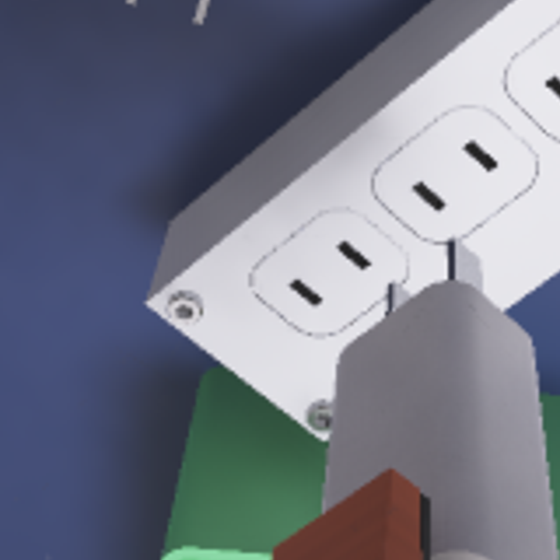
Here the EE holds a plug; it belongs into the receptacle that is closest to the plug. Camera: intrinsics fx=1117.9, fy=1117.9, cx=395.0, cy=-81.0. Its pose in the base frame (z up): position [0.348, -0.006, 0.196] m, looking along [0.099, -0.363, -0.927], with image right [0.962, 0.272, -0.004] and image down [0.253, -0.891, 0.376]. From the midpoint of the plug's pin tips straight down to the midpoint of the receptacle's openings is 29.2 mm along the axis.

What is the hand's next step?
Shift the plug 4.5 mm right and 3.2 mm away from the camera. Then slide it straight in.
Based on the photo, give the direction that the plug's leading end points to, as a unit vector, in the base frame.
[0.02, 0.00, -1.00]
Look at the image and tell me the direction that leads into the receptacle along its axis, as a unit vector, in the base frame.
[0.00, 0.00, -1.00]
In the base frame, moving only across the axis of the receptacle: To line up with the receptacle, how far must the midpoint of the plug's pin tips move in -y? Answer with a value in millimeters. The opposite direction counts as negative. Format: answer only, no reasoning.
1.5
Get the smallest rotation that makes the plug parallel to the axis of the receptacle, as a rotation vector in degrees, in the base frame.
[0, 1, 0]
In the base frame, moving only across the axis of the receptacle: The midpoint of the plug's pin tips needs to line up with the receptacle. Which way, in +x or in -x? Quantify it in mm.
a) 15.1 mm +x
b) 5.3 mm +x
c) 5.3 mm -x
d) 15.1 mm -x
b
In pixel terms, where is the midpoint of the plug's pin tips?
(433, 271)
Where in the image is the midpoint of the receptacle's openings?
(454, 176)
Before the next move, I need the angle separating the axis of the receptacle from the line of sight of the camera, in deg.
35°
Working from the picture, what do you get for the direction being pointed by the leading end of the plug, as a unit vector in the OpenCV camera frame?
[0.03, -0.37, 0.93]
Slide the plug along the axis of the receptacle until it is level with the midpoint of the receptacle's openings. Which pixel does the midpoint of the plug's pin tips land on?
(429, 163)
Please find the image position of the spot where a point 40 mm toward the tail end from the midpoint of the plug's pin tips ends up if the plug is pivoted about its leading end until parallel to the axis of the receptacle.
(443, 487)
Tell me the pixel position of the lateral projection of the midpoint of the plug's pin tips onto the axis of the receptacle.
(463, 285)
